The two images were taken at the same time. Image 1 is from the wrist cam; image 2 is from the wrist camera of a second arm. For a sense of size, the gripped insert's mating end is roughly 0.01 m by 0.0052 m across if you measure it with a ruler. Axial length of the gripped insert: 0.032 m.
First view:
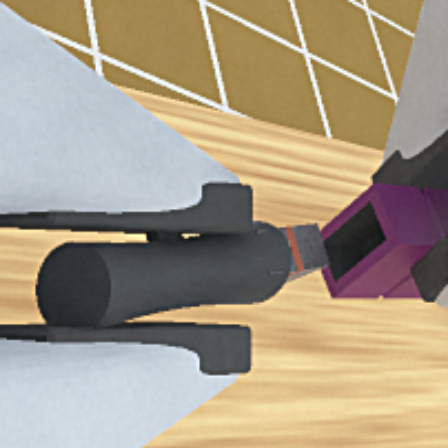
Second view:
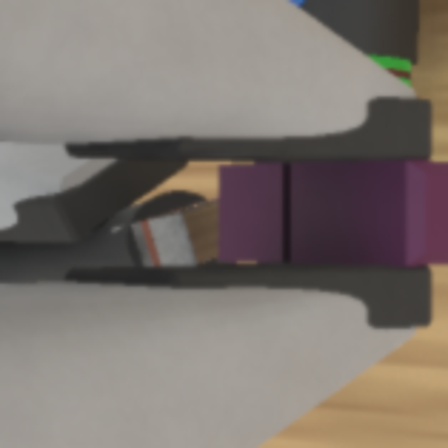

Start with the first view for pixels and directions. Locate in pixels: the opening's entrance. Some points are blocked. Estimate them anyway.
[352, 242]
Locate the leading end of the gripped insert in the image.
[296, 256]
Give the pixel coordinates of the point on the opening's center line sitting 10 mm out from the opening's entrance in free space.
[292, 239]
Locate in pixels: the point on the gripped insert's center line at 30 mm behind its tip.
[91, 286]
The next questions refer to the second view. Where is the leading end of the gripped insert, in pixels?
[225, 226]
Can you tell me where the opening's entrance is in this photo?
[275, 213]
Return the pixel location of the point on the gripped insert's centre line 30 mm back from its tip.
[41, 264]
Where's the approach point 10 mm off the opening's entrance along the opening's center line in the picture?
[204, 213]
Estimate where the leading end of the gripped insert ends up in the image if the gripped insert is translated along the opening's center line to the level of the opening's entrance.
[287, 227]
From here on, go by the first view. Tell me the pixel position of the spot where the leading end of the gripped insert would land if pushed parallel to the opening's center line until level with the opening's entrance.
[348, 257]
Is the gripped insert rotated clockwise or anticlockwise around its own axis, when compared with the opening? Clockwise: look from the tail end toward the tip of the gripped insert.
Clockwise
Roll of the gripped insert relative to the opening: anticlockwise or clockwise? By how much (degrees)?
Clockwise, 14.1°
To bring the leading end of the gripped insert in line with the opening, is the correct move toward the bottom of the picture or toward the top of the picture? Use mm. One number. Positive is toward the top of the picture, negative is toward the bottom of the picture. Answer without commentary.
+2.0
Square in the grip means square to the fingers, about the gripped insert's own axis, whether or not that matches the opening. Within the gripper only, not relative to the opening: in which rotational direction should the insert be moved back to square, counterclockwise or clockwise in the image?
Clockwise
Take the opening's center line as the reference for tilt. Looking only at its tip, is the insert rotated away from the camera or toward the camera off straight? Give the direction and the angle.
Away from the camera, 4.4°
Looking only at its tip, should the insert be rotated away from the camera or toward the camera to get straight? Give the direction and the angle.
Toward the camera, 4.4°
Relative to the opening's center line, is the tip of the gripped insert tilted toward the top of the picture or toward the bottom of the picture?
Up
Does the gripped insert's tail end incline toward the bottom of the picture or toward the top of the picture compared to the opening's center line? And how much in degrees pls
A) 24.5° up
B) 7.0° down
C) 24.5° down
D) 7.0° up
B
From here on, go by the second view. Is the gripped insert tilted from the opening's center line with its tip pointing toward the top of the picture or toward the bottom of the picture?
Up
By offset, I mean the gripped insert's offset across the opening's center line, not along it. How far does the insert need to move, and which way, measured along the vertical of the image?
1.3 mm toward the top
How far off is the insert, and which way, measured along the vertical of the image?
1.3 mm toward the bottom
